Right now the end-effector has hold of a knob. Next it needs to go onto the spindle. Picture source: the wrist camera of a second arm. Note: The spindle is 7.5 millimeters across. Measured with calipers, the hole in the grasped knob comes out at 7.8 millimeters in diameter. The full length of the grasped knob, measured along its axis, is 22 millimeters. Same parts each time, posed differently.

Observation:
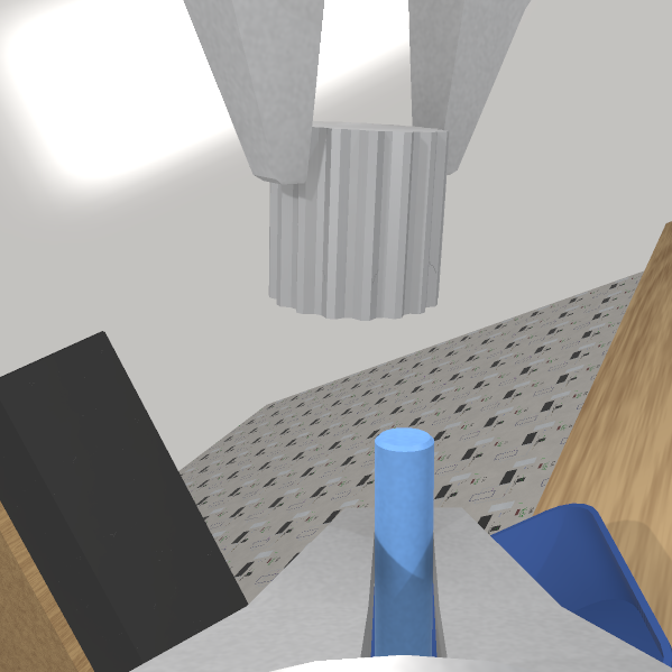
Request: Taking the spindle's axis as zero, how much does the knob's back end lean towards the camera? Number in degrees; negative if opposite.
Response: 6.7

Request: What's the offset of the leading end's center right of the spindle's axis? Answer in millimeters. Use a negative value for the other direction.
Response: -7

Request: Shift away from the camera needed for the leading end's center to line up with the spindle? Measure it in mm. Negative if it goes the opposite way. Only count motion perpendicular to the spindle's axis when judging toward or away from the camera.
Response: -7

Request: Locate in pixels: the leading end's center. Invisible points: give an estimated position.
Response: (354, 294)

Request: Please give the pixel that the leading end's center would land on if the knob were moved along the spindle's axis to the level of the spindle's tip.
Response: (354, 419)

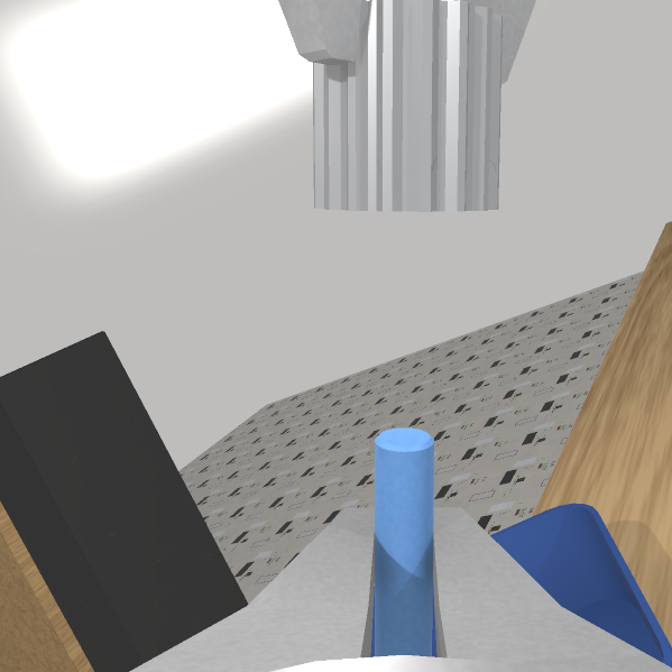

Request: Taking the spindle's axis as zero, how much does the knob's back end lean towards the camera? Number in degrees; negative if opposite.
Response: 0.0

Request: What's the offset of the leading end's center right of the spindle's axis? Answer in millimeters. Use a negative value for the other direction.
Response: 0

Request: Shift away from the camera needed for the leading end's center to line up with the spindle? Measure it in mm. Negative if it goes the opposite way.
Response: 0

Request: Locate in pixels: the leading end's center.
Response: (406, 208)

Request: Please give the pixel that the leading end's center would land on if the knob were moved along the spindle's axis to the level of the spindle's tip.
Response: (404, 436)

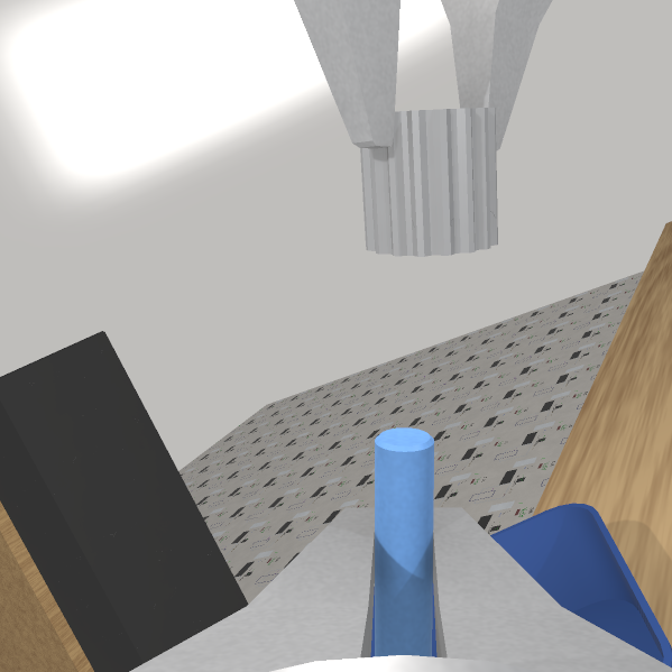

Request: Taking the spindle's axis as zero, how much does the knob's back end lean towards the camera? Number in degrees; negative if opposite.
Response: 4.6

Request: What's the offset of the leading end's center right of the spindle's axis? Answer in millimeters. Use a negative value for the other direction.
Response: 4

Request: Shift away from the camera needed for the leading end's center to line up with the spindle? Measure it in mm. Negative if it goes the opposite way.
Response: -33

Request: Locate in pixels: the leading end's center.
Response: (431, 244)

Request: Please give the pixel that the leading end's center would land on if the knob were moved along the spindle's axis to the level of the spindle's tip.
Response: (430, 369)

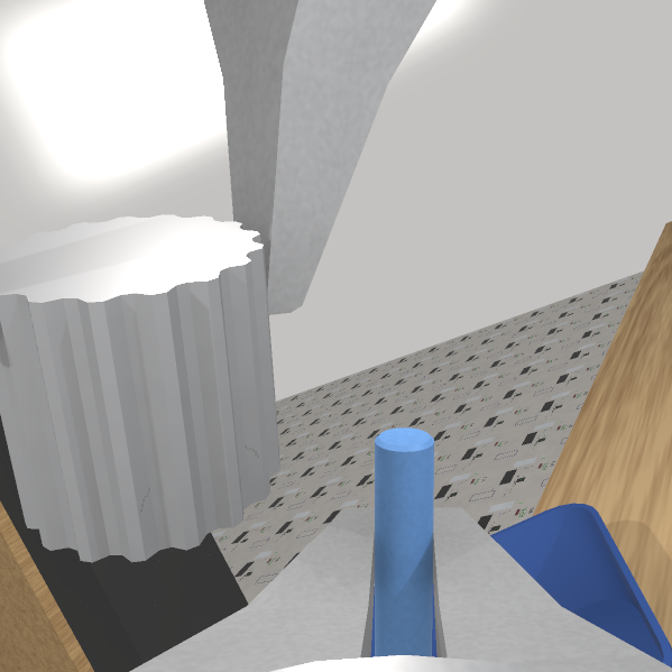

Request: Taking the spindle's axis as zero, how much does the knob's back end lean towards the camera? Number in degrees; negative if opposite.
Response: 12.7

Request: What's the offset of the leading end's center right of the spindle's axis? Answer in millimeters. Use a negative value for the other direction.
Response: -26

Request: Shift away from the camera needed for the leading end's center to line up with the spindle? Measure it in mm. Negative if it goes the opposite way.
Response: 20

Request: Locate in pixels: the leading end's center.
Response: (158, 475)

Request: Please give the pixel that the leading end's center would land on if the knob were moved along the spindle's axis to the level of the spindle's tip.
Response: (160, 523)

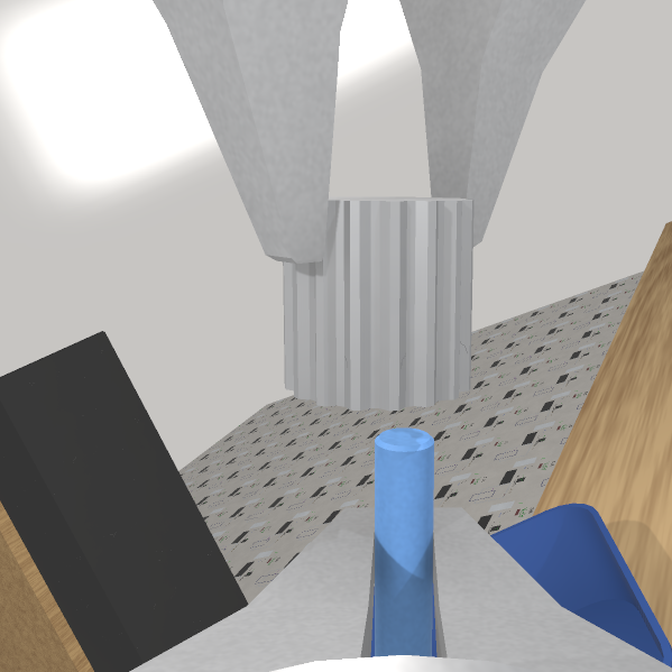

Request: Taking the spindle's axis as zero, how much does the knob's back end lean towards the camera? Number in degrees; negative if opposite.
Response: 0.0

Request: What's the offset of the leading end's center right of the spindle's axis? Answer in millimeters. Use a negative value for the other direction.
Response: -3

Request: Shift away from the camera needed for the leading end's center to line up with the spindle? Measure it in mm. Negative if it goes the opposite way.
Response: 3

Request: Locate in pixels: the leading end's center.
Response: (378, 381)

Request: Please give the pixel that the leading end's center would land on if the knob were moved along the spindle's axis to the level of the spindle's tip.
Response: (378, 445)

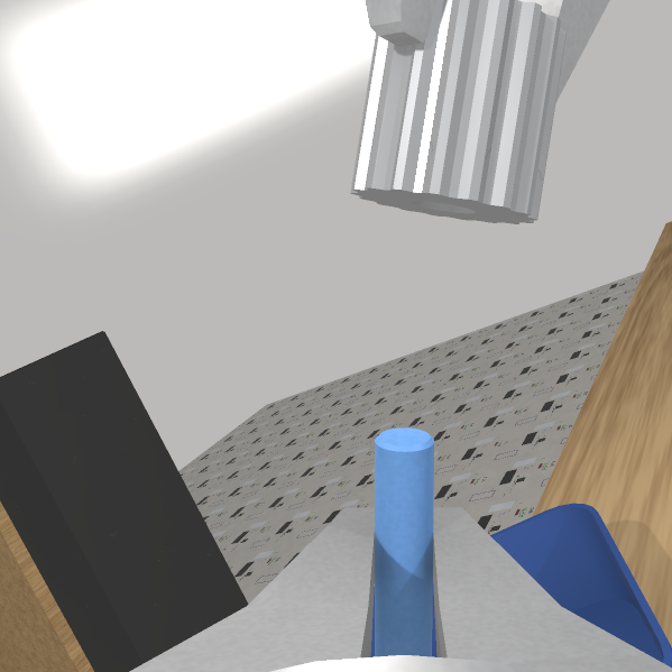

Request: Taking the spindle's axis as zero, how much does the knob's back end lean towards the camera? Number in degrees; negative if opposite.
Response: -8.3

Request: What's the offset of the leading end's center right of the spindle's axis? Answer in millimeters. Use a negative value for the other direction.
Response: 4

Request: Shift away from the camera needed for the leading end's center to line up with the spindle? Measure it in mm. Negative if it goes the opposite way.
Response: 2

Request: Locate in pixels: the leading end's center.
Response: (443, 207)

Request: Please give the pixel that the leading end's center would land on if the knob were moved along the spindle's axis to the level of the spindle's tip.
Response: (439, 442)
